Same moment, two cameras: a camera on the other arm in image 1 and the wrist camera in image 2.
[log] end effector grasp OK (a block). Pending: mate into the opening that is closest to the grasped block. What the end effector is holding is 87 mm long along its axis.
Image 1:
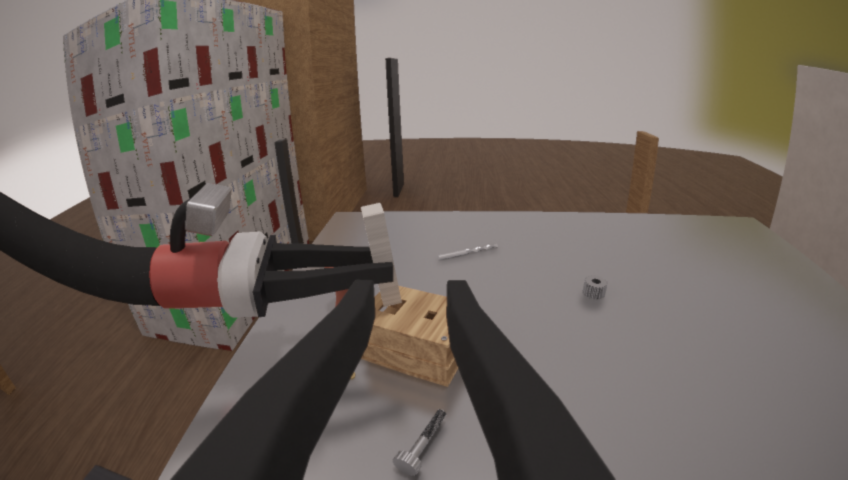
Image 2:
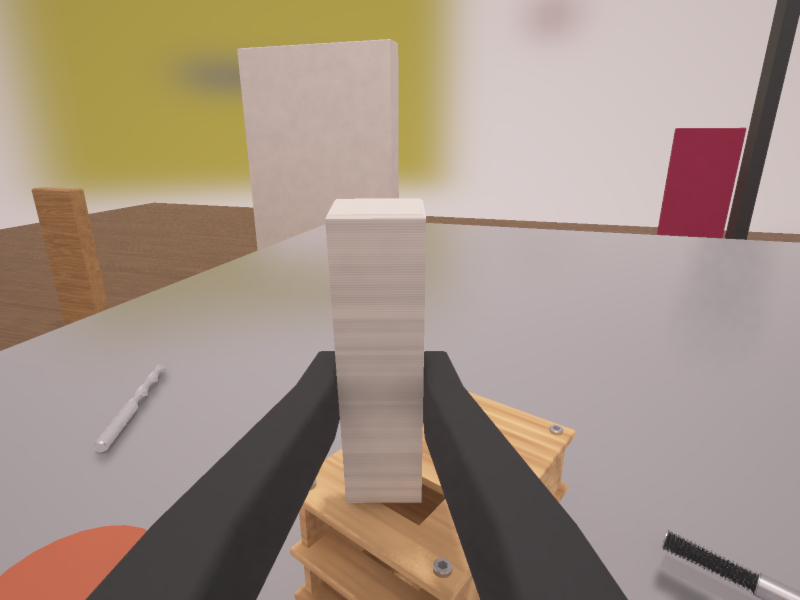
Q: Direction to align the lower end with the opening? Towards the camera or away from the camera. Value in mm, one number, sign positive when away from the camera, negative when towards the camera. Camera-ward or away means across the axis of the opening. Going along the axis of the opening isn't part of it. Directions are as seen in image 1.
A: -6.4

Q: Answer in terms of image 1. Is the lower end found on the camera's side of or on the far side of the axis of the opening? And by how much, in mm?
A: 6.4 mm to the far side

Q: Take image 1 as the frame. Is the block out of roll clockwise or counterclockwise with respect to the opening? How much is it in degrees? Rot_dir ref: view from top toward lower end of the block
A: 38° counterclockwise

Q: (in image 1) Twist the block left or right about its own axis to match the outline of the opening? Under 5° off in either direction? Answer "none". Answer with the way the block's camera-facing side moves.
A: Left

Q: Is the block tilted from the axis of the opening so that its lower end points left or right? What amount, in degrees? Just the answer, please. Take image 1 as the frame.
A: 6° right

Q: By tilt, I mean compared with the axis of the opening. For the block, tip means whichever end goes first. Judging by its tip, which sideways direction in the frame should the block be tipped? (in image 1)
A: Left
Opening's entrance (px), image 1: (392, 305)
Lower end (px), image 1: (391, 298)
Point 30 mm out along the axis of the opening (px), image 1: (389, 276)
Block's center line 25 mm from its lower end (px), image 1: (385, 275)
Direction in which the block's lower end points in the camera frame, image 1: [0.13, 0.88, 0.45]
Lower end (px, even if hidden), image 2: (384, 483)
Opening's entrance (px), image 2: (405, 491)
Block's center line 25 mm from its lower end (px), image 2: (382, 418)
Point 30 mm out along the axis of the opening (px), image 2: (405, 406)
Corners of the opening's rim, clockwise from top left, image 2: (359, 490), (393, 462), (452, 491), (419, 525)
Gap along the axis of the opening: 3.0 mm
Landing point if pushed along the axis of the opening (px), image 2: (384, 491)
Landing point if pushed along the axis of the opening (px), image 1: (391, 301)
